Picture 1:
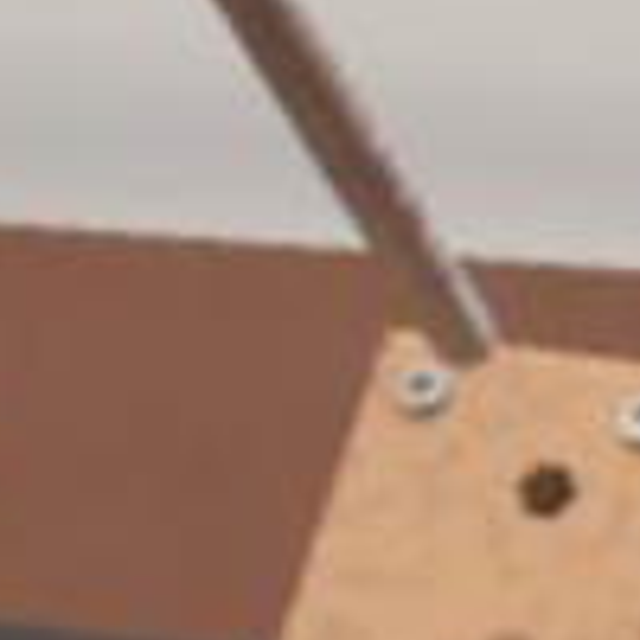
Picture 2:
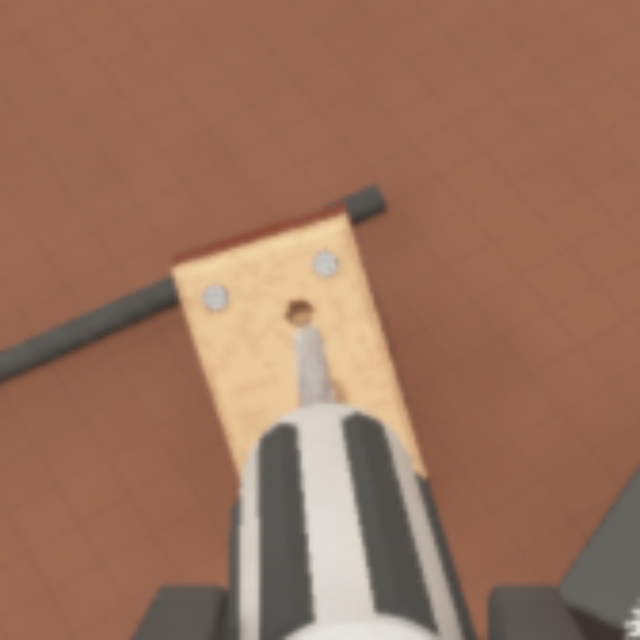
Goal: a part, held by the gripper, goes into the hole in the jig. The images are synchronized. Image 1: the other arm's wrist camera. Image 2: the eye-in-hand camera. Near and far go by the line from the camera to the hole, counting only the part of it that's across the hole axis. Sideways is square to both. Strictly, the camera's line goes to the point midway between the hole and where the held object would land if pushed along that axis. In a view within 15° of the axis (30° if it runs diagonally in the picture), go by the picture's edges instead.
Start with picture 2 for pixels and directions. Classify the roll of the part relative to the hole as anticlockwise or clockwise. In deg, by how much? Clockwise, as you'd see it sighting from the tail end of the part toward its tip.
Unclear from this view: somewhere between 39° clockwise and 11° clockwise. A closer look or another angle would help.

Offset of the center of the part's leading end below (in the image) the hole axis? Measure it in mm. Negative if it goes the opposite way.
-0.3

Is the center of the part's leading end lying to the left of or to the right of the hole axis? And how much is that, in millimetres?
right, 0.8 mm

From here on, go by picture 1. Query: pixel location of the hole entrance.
[546, 491]

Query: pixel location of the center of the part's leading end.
[468, 346]

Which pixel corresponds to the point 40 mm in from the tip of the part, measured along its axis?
[267, 14]

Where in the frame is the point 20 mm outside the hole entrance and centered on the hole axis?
[466, 361]

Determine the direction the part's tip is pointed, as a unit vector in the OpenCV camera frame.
[0.25, 0.43, 0.87]

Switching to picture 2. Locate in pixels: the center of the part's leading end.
[308, 338]

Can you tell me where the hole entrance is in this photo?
[299, 313]

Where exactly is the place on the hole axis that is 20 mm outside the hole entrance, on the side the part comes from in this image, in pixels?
[302, 338]

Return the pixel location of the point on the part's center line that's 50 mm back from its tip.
[318, 415]

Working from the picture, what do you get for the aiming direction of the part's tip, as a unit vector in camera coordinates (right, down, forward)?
[-0.05, -0.26, 0.96]

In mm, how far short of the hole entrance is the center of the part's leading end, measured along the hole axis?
22.3 mm

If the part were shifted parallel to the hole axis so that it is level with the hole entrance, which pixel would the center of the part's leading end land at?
[304, 311]

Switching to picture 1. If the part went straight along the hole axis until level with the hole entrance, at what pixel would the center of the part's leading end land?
[557, 492]
